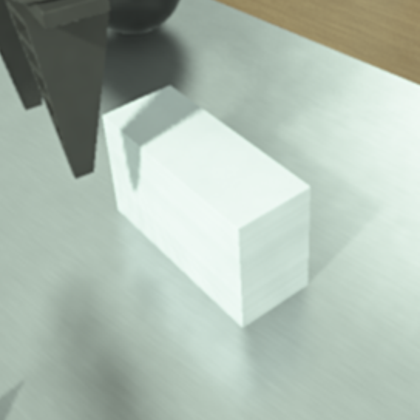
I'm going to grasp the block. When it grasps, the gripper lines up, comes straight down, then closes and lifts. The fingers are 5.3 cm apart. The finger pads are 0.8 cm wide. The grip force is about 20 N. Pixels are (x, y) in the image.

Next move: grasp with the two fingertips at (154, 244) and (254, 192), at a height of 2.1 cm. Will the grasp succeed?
Yes.
